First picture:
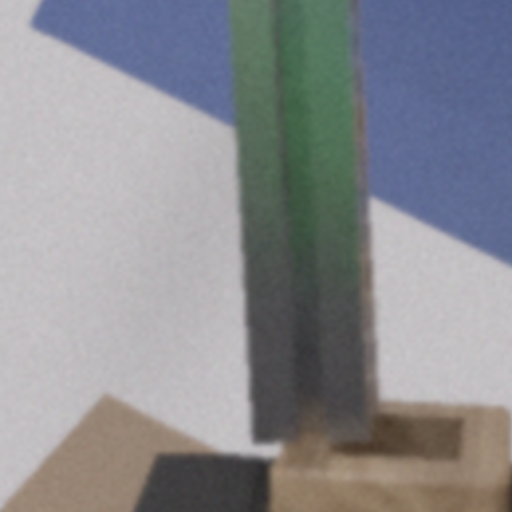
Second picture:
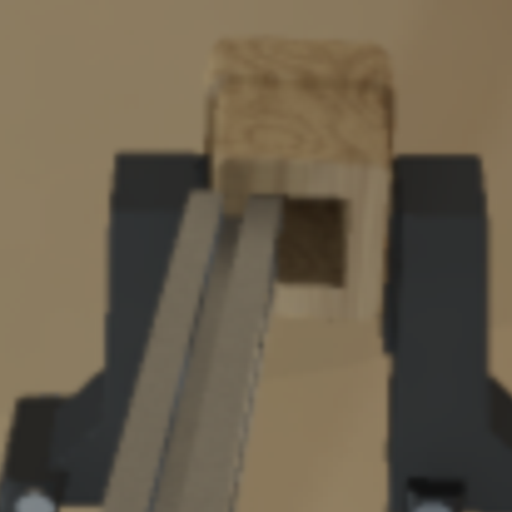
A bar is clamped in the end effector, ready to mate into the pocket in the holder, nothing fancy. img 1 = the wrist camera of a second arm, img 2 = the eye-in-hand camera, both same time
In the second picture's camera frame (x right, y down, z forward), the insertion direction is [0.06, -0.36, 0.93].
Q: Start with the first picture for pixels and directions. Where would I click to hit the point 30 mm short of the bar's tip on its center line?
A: (300, 78)

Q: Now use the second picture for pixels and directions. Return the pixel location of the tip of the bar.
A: (234, 235)

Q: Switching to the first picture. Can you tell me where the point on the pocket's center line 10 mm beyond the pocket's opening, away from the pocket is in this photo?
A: (402, 320)

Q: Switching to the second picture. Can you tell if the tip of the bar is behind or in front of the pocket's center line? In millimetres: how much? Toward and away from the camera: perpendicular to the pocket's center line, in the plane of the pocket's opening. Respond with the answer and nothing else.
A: in front, 1 mm

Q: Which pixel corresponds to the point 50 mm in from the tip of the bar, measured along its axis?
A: (180, 478)

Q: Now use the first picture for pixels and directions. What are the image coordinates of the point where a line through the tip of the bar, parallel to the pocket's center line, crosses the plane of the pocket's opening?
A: (317, 429)

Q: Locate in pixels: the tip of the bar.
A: (317, 423)

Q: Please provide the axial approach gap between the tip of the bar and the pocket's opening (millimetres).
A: 1 mm

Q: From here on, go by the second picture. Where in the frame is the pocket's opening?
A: (298, 240)

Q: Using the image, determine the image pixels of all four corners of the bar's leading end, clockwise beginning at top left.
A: (191, 190), (282, 197), (277, 279), (188, 271)

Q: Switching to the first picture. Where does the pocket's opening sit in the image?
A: (398, 435)

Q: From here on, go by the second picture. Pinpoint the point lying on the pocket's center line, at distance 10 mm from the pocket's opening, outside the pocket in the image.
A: (299, 282)

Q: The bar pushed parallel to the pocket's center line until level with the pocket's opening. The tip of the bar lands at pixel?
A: (235, 232)

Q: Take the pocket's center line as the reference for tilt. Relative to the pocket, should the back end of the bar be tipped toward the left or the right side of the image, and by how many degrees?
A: Toward the right side, 5 degrees

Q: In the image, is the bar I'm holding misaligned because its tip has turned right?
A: Yes

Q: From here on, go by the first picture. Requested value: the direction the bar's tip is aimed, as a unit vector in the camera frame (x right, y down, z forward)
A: [0.05, 1.00, 0.04]

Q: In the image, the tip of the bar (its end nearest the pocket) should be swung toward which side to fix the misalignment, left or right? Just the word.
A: left

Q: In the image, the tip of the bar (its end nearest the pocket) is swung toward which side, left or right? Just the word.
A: right

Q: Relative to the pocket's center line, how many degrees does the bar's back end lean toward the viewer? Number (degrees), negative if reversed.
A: 0
